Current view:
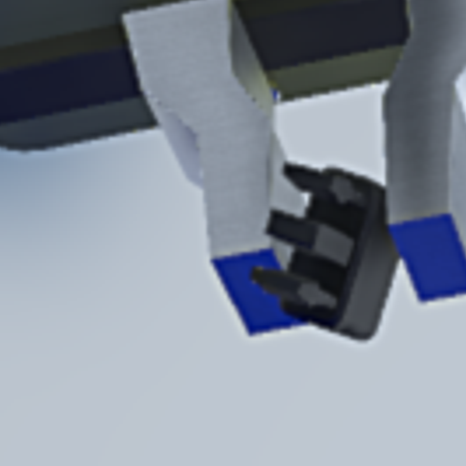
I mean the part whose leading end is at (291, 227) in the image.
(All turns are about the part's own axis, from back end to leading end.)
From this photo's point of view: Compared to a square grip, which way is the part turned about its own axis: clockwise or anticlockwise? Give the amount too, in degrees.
28° clockwise
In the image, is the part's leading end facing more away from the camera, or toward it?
toward
